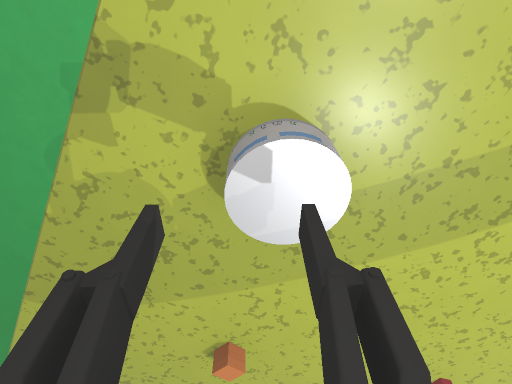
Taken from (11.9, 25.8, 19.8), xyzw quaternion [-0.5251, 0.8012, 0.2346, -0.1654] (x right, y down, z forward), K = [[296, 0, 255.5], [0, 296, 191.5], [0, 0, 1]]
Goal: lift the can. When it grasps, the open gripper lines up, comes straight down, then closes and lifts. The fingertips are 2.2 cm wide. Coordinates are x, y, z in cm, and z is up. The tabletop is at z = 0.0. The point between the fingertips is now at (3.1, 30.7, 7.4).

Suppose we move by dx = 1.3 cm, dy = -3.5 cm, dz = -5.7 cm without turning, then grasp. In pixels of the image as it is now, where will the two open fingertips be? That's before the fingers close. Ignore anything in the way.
(218, 133) and (332, 133)

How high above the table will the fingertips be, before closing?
1.6 cm

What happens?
A finger hits the can on the way in.
